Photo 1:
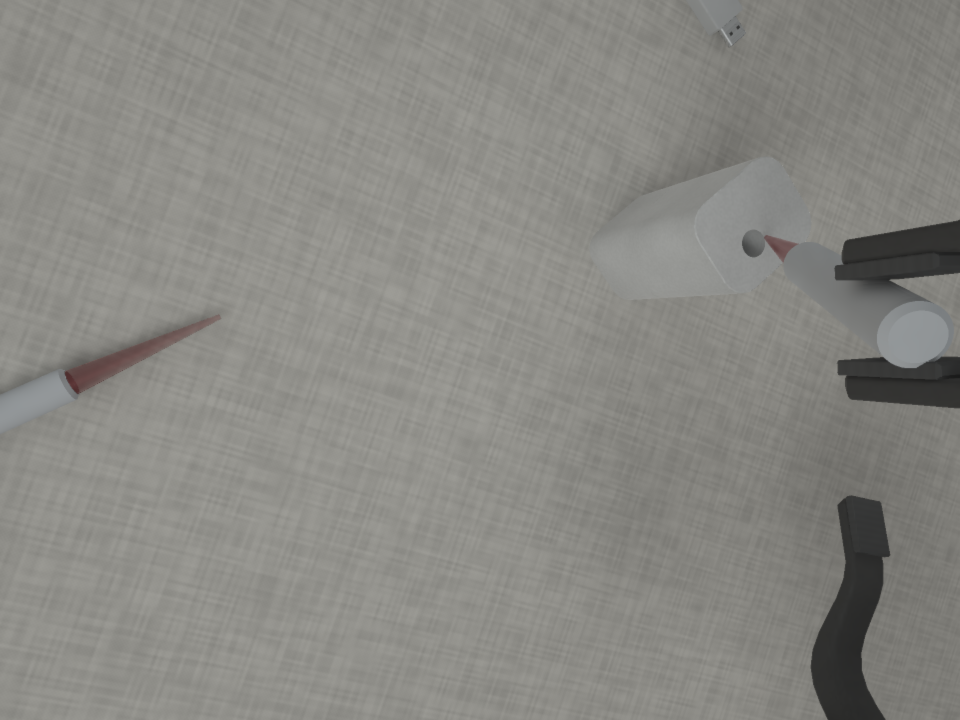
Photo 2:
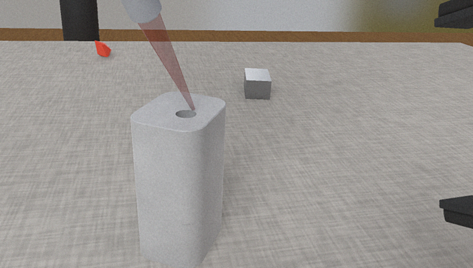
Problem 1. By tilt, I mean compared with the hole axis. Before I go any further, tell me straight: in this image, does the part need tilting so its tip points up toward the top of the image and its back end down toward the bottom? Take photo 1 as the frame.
No

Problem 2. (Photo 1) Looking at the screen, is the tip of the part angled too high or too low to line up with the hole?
Too high

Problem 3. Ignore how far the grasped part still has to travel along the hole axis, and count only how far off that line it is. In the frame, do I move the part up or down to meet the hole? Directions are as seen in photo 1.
down

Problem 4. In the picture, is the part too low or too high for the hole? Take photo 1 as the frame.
It's too high in the picture.

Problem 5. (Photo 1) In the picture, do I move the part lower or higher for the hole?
Move it lower in the picture.

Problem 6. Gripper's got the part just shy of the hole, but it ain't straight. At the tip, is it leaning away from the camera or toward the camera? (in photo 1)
Away

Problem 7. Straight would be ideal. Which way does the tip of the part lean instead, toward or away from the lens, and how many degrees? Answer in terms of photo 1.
Away from the lens, 31°

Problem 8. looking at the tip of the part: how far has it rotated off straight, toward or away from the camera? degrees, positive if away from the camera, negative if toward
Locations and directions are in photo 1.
+31°

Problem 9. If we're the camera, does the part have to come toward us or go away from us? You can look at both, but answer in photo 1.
toward us
